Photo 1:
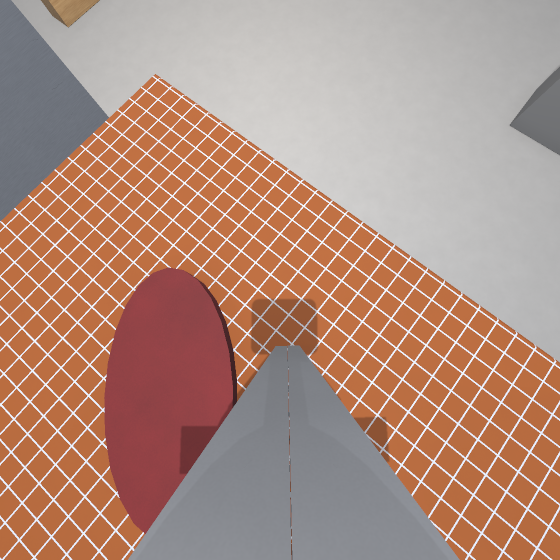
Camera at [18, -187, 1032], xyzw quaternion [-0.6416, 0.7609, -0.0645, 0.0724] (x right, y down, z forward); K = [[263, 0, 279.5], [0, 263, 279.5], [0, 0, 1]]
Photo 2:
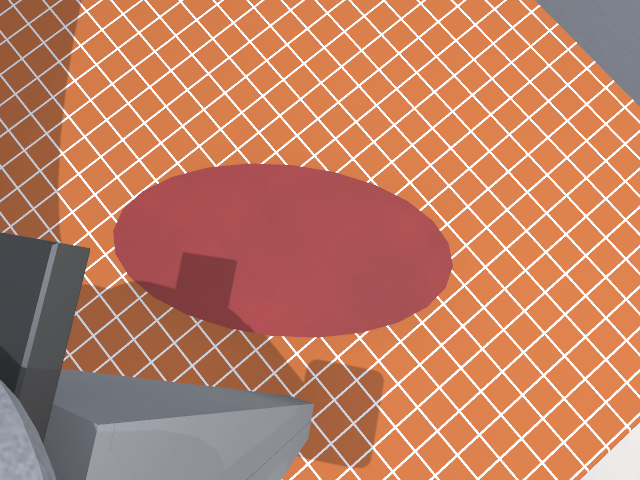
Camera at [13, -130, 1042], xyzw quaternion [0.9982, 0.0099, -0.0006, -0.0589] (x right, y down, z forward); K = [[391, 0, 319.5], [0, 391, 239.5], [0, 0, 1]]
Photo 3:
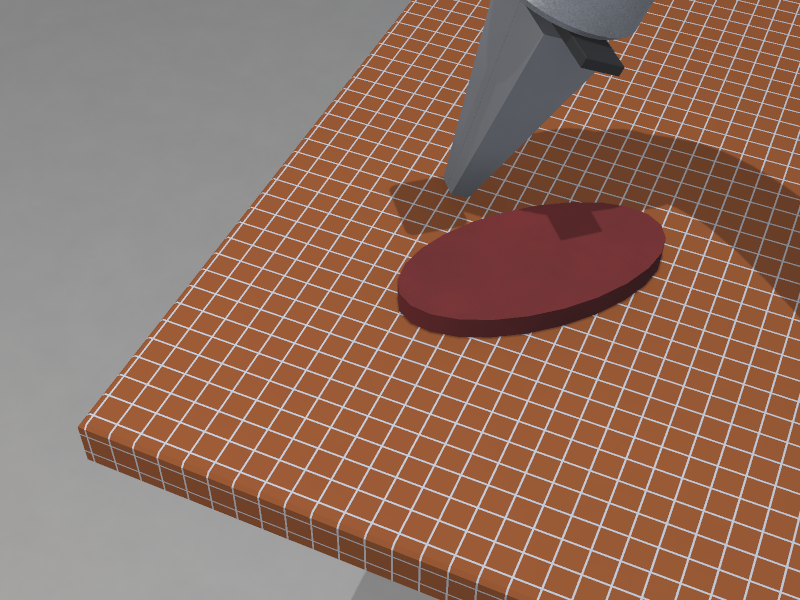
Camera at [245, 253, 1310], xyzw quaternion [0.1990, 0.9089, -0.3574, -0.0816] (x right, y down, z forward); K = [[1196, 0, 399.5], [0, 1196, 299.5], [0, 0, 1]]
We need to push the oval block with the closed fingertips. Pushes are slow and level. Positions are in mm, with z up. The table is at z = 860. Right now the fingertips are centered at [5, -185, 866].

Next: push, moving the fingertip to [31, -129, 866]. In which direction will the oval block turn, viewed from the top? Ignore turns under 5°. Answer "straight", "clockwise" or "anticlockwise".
anticlockwise

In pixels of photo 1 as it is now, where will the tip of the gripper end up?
[192, 326]

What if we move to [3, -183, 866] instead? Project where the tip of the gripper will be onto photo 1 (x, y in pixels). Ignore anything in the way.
[284, 357]
